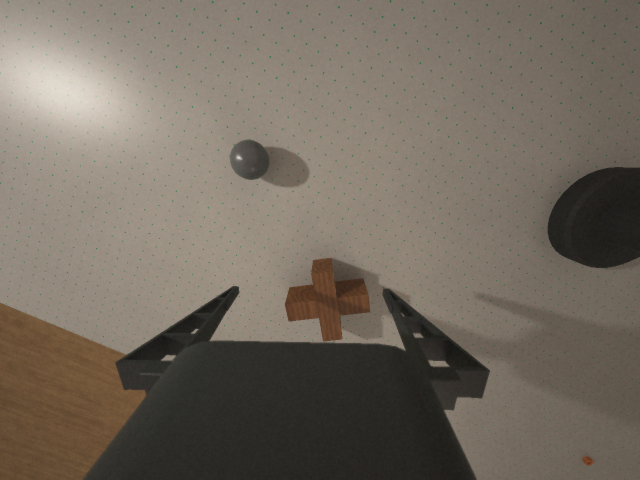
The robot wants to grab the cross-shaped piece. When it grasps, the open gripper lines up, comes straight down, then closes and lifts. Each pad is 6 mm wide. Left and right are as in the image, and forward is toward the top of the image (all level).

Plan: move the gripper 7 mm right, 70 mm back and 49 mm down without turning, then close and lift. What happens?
It's held firmly, and lifts cleanly.

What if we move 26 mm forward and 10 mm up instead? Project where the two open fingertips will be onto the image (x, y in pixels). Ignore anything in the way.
(230, 263) and (388, 265)

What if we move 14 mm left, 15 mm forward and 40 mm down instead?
(237, 251) and (358, 253)
